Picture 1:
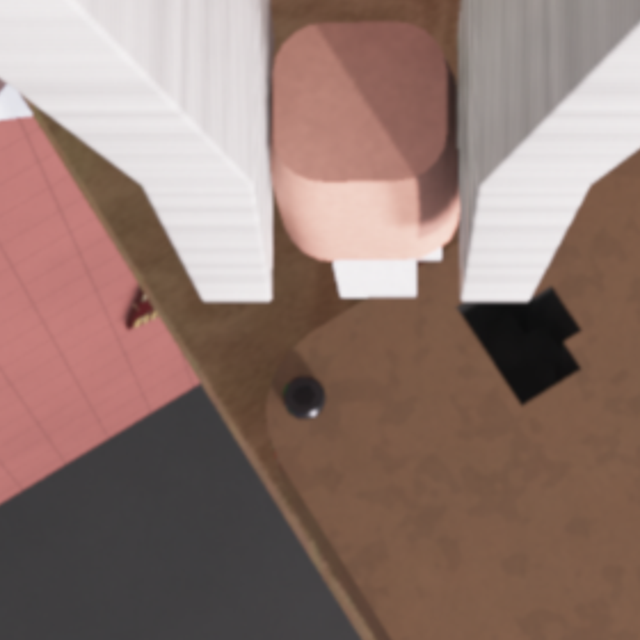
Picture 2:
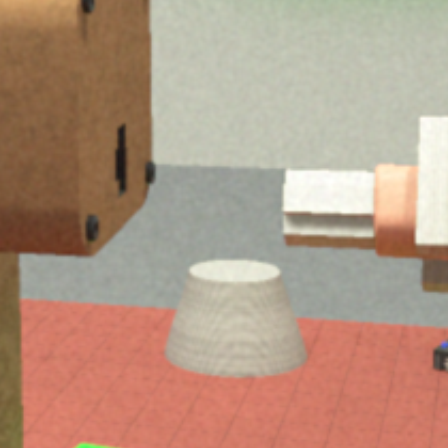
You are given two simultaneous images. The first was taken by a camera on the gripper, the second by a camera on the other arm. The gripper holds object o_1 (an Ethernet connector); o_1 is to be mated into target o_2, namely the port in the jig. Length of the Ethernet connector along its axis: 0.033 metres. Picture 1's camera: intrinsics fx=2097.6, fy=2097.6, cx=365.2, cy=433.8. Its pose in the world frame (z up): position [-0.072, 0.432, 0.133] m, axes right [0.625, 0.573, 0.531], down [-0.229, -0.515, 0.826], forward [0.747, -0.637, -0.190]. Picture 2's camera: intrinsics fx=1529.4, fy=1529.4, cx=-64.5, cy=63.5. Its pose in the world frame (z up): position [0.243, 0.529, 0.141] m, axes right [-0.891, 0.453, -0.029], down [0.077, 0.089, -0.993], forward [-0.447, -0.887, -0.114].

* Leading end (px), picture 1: (378, 233)
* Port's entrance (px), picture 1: (518, 337)
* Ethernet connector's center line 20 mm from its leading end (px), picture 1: (368, 160)
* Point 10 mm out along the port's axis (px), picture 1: (523, 311)
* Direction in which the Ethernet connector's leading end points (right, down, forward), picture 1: [0.05, 0.20, 0.98]
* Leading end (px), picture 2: (285, 208)
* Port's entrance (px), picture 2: (122, 160)
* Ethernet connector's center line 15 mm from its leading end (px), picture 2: (375, 211)
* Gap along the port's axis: 27 mm
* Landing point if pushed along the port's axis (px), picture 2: (134, 202)
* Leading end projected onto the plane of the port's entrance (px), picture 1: (383, 313)
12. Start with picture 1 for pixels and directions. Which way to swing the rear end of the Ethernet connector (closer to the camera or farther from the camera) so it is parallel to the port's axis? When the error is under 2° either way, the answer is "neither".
neither
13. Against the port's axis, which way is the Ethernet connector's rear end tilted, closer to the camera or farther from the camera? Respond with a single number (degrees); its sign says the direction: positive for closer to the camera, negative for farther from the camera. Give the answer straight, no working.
+1
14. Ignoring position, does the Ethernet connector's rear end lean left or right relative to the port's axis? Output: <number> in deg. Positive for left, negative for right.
+1
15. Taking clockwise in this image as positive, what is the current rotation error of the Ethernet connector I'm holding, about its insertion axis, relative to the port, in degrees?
+32°
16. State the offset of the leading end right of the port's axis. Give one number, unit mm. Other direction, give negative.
-14
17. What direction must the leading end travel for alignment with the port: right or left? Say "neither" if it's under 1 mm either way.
Right
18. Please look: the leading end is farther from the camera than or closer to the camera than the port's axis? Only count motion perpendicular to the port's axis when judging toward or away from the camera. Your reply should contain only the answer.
Farther
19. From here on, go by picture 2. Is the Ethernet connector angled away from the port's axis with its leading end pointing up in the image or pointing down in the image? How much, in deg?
0°
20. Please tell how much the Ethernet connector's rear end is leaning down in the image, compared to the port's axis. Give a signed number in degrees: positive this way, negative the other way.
0
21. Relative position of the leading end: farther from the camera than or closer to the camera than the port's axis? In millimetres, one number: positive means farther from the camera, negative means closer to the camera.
+12
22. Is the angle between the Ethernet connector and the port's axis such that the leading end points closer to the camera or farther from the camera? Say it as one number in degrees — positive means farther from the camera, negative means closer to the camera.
-2
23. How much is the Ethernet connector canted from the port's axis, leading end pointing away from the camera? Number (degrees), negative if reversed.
-2
